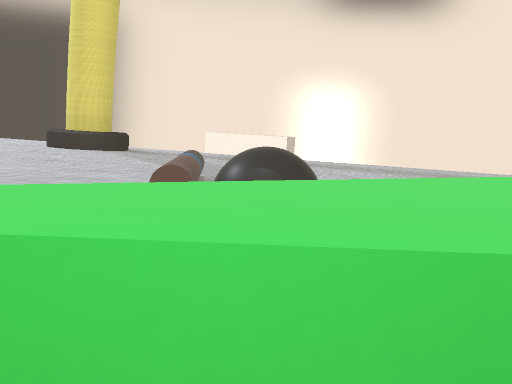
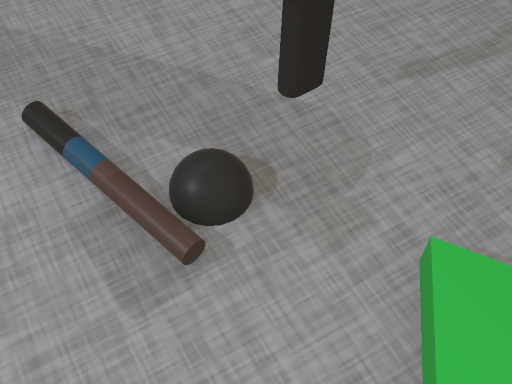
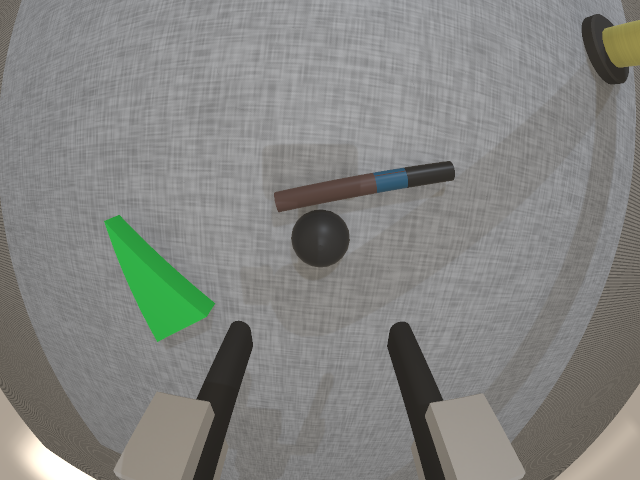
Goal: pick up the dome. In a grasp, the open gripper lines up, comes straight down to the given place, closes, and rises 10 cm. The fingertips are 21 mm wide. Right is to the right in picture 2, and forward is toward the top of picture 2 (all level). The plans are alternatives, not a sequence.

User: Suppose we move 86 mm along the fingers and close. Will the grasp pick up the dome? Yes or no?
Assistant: No

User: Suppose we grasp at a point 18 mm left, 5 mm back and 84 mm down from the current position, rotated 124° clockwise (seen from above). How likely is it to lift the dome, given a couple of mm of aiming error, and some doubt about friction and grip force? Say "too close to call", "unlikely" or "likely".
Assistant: unlikely

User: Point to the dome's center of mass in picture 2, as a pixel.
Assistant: (210, 180)
